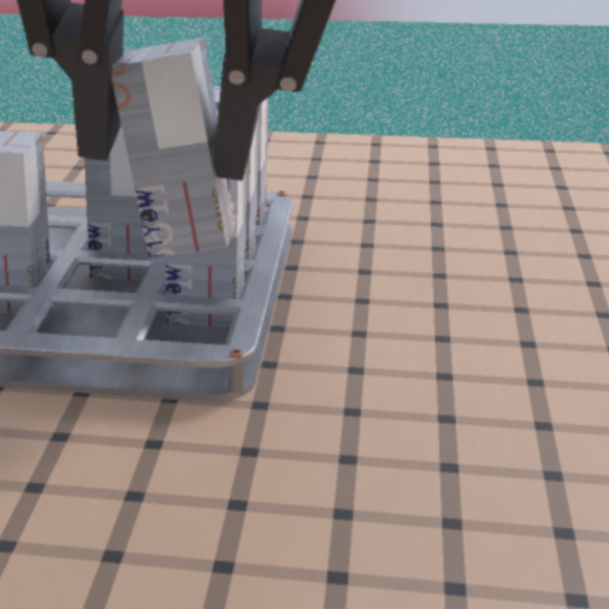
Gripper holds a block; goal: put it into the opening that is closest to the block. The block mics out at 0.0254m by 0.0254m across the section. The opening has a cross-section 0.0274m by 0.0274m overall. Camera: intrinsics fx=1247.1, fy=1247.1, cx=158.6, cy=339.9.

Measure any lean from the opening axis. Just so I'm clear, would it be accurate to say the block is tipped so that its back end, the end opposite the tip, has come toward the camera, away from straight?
No

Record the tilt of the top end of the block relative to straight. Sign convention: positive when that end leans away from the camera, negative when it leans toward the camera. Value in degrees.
4°

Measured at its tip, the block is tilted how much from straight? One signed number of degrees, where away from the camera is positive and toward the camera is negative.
-4°

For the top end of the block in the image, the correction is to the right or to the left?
right

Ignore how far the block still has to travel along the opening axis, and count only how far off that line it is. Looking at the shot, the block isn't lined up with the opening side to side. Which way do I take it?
Left

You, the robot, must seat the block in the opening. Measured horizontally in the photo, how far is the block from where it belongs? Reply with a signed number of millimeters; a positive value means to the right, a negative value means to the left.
+1.4 mm

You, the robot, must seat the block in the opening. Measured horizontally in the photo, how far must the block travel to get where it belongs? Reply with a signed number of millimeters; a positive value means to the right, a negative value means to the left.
-1.4 mm
